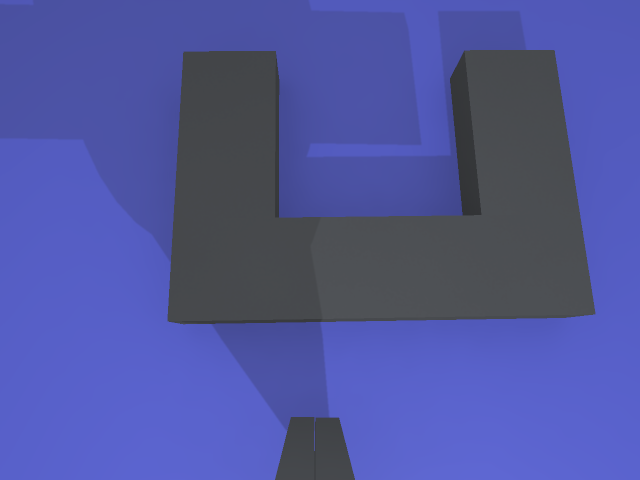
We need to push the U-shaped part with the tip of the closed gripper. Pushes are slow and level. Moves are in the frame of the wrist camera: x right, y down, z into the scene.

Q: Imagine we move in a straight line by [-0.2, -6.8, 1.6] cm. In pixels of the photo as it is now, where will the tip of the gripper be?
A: [307, 170]

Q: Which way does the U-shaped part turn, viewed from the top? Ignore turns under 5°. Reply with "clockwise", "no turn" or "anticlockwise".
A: clockwise
